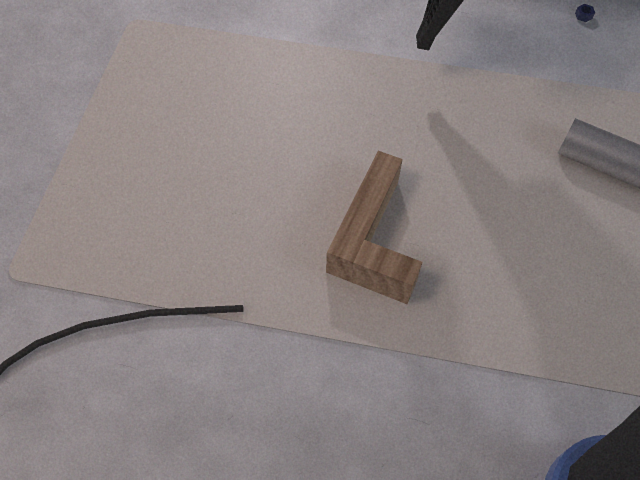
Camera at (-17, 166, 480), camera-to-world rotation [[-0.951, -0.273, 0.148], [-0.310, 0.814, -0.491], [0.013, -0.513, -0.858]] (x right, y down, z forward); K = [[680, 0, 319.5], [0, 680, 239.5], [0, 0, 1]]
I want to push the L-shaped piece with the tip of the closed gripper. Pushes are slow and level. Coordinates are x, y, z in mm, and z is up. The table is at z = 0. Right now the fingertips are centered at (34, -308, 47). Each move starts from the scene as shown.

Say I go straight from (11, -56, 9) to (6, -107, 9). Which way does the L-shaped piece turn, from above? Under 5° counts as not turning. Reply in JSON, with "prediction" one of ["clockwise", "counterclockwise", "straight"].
{"prediction": "counterclockwise"}

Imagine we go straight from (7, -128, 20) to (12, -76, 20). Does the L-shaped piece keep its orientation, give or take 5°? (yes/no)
no

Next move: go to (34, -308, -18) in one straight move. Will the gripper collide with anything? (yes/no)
yes

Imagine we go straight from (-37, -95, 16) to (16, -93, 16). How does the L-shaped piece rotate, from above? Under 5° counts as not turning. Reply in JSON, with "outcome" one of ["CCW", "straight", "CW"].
{"outcome": "CW"}

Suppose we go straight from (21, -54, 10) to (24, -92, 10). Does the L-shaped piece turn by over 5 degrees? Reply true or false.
false

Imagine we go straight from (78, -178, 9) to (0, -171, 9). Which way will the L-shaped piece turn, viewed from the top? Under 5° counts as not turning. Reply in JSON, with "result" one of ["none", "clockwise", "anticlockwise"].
{"result": "clockwise"}

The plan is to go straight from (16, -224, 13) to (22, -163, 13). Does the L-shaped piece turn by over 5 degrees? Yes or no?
No
